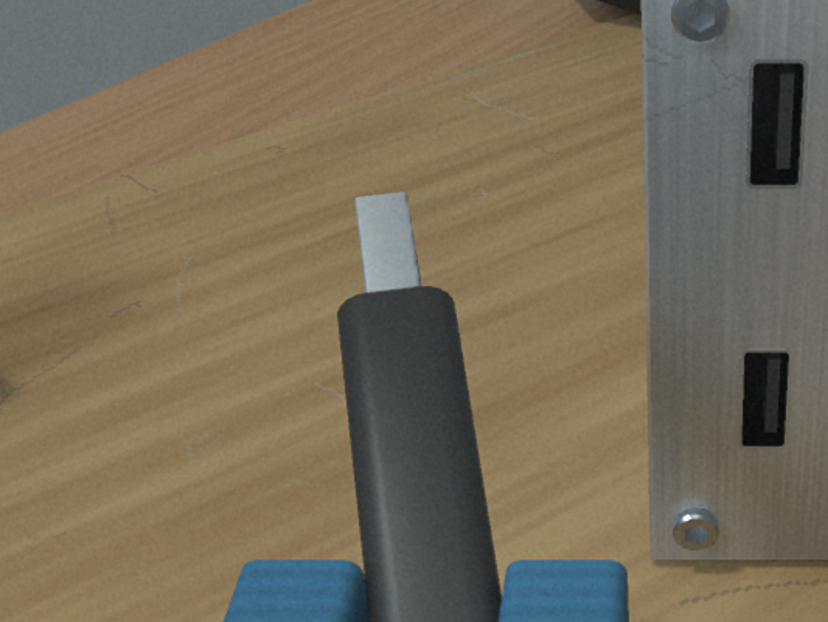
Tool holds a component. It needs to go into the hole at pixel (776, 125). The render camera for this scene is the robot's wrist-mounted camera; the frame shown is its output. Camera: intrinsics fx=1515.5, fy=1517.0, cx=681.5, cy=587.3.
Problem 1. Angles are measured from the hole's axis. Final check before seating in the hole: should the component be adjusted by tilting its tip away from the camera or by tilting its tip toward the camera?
It should be adjusted by tilting its tip 17° away from the camera.

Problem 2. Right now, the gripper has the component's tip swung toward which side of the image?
Left

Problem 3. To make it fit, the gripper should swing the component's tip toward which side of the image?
Right

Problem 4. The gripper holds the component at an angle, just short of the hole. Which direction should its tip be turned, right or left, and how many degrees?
Right, 14 degrees

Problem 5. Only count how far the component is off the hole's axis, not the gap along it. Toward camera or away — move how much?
8 mm toward the camera.

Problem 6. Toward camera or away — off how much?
8 mm away from the camera.

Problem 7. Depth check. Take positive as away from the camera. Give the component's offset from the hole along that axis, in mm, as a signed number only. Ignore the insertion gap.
+8

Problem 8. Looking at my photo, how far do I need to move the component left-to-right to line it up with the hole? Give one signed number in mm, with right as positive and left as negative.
+35 mm
